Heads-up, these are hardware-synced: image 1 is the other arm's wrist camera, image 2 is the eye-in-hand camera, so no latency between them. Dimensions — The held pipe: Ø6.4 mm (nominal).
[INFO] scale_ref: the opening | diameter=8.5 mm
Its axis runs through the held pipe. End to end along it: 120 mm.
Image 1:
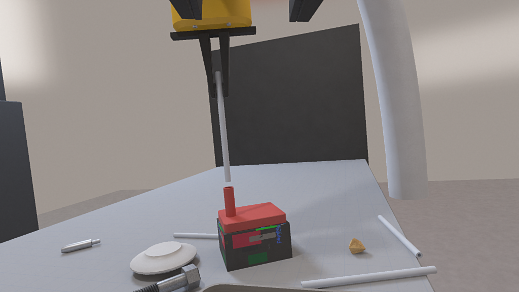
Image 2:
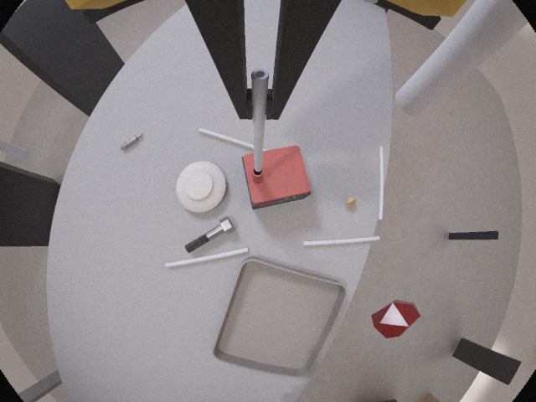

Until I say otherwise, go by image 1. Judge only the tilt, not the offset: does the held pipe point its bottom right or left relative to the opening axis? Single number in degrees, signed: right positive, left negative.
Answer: 0
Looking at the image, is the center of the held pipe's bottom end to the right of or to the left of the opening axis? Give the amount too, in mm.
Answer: right, 0.5 mm
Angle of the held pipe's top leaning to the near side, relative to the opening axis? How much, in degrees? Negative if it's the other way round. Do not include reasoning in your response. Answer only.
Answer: 0
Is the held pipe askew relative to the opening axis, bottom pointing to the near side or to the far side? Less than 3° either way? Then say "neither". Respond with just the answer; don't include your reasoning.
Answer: neither
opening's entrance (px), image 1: (228, 187)
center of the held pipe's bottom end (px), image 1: (228, 181)
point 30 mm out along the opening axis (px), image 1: (225, 160)
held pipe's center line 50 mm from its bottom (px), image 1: (223, 136)
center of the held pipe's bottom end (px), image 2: (258, 168)
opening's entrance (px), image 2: (257, 170)
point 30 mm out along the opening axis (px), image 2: (257, 160)
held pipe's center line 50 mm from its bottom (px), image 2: (258, 147)
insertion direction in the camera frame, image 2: [-0.05, 0.13, 0.99]
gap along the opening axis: 6.4 mm
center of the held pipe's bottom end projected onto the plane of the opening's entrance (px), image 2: (258, 170)
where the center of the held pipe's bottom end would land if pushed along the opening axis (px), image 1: (228, 187)
